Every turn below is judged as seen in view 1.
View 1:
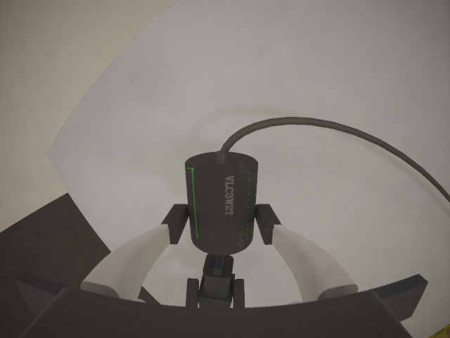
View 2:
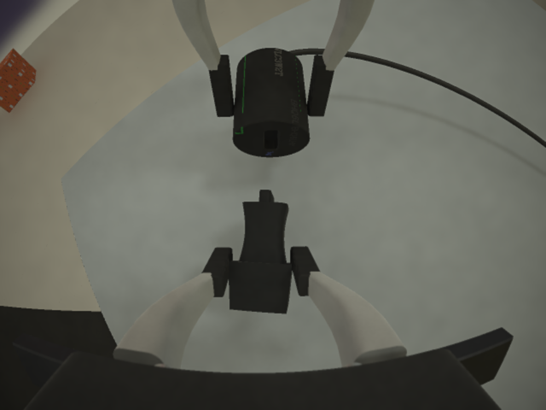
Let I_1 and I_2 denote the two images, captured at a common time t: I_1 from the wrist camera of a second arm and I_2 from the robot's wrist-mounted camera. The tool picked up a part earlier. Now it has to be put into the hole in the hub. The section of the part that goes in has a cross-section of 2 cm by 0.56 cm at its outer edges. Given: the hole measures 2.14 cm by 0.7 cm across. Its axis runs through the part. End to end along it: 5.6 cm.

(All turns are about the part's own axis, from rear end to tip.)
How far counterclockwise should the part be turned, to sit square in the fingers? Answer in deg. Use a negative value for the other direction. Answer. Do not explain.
+7

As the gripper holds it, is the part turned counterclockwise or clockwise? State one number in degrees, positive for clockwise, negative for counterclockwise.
+7
